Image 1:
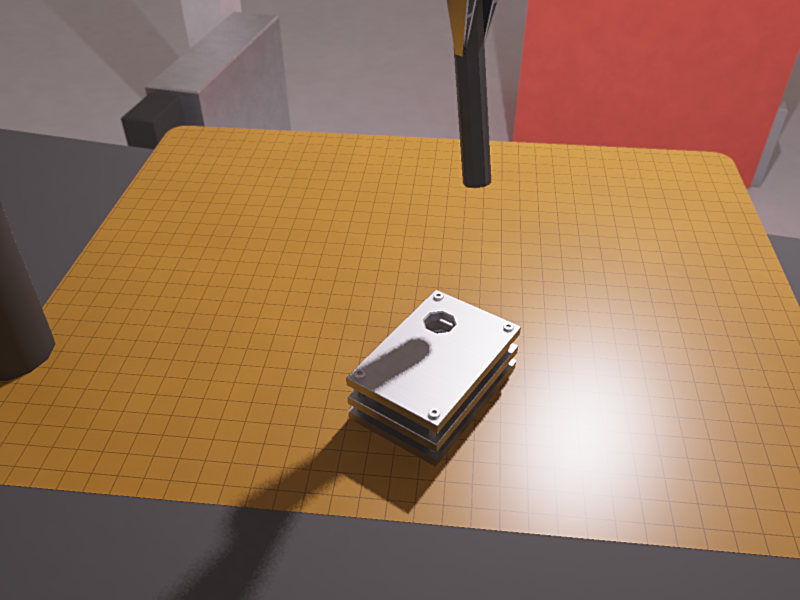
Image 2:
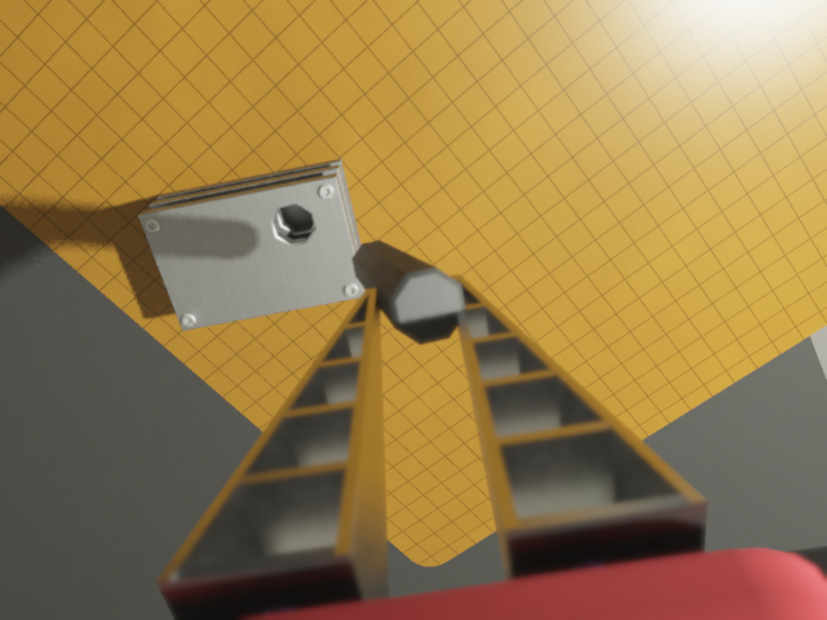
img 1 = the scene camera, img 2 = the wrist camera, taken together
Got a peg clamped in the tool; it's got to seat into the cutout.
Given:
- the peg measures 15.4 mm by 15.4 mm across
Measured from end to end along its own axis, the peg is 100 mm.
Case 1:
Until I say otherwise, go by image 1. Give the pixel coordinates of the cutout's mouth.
(439, 322)
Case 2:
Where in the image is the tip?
(477, 184)
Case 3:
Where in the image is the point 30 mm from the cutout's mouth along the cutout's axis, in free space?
(441, 283)
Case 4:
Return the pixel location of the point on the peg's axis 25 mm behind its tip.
(474, 141)
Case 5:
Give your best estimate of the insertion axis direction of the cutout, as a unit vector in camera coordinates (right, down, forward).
[0.00, 0.76, 0.65]
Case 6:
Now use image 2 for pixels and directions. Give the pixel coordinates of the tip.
(374, 263)
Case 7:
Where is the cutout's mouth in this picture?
(293, 225)
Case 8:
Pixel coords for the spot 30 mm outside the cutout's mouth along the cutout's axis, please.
(284, 248)
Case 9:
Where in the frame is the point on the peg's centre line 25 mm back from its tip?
(383, 270)
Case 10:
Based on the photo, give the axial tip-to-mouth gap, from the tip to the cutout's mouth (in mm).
74
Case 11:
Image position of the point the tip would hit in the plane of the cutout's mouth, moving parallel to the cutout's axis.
(378, 202)
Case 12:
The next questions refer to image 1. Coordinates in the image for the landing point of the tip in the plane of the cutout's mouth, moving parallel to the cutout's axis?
(469, 285)
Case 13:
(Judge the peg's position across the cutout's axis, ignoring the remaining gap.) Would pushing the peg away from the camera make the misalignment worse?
Yes
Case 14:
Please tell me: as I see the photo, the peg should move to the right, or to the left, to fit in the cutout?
To the left
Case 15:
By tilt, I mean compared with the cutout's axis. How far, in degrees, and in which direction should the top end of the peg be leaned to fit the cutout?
7° to the right
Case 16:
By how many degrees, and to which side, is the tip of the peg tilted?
7° to the right
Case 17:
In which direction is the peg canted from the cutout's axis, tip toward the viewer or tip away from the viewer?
Toward
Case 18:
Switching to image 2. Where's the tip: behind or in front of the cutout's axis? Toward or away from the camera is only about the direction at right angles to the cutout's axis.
In front
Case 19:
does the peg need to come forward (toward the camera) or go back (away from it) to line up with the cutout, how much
back, 21 mm
